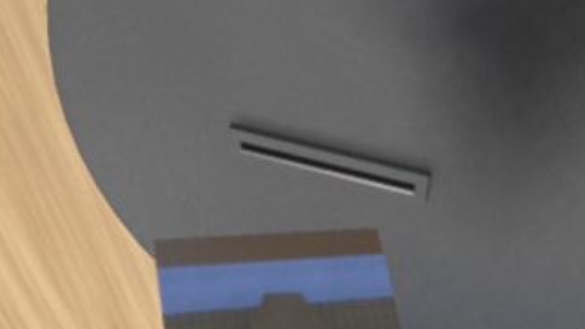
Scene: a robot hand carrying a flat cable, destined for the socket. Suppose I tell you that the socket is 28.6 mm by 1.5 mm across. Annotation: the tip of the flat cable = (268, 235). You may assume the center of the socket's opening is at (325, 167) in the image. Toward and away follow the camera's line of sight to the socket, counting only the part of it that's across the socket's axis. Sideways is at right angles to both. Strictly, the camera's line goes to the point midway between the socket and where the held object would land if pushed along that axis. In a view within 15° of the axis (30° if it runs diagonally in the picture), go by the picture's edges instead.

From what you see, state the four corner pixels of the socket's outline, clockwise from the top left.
(239, 142), (414, 185), (412, 193), (240, 150)
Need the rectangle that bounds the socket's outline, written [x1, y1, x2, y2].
[239, 142, 414, 193]
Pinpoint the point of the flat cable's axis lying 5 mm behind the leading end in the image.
(275, 270)
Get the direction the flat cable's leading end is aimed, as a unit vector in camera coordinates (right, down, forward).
[-0.20, -0.91, 0.37]
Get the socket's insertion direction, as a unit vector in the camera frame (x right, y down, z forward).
[0.30, -0.71, 0.64]
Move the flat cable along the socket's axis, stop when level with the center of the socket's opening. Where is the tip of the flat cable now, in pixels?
(341, 114)
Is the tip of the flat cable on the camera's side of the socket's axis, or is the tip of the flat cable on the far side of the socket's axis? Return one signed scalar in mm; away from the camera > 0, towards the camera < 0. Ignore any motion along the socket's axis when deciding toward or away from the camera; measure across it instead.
-10.0
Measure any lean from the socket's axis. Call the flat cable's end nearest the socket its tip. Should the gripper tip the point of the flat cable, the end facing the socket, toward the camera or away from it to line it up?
Away from it
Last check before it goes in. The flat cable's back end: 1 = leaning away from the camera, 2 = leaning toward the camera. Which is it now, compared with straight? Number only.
1
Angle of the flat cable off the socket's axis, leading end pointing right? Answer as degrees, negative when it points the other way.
-34
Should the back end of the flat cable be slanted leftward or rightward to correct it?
It should be slanted leftward.
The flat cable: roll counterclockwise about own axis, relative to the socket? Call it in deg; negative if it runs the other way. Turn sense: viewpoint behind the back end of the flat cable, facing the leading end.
-9
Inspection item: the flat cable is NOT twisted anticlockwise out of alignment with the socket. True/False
True
